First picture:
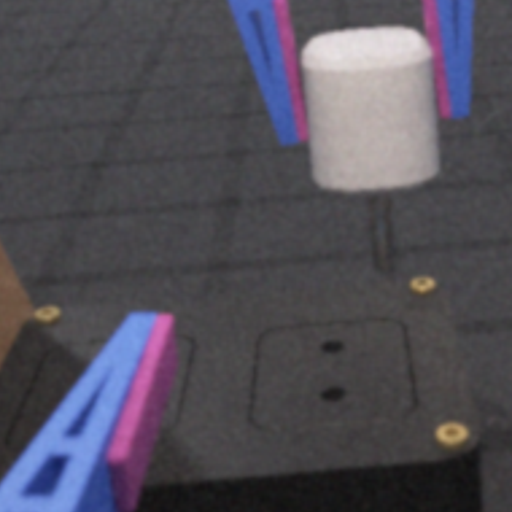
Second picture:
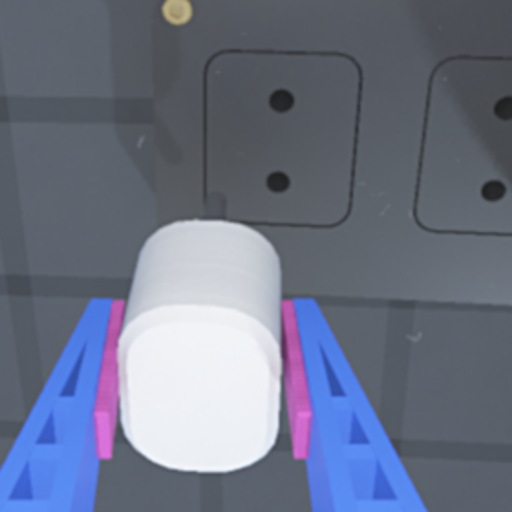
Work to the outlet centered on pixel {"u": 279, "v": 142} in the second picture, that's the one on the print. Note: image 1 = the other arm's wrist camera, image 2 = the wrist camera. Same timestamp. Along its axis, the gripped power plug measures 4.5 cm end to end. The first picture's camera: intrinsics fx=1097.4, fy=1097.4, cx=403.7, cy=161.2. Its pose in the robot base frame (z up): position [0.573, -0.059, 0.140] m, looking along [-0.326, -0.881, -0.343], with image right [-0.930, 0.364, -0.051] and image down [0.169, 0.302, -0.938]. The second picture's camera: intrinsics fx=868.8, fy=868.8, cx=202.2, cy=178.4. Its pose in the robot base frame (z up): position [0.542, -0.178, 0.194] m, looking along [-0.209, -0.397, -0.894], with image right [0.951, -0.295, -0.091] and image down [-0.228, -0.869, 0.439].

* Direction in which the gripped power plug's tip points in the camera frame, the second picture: [0.08, -0.50, 0.86]
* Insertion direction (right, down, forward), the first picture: [0.05, 0.94, 0.34]
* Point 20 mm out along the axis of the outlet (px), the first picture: (325, 282)
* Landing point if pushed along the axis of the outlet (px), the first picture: (387, 332)
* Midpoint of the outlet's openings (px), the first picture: (332, 369)

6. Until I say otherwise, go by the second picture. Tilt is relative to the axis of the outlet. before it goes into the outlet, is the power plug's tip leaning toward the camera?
yes

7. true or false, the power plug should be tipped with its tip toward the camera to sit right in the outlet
false
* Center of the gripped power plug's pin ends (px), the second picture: (216, 239)
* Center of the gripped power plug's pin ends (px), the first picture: (382, 253)

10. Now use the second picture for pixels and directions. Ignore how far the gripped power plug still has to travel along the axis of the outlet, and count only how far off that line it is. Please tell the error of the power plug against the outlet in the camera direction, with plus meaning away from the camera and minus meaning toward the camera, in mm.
+14.5 mm

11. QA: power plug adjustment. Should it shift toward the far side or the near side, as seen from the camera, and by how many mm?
Near side, 14.5 mm
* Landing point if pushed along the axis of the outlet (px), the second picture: (222, 197)
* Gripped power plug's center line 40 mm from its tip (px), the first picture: (367, 69)
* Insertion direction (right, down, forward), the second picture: [0.09, -0.44, 0.89]
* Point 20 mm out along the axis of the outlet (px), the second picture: (278, 184)

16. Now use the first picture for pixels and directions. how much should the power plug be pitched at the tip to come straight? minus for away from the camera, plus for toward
-4°

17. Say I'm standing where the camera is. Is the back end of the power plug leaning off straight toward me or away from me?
Away
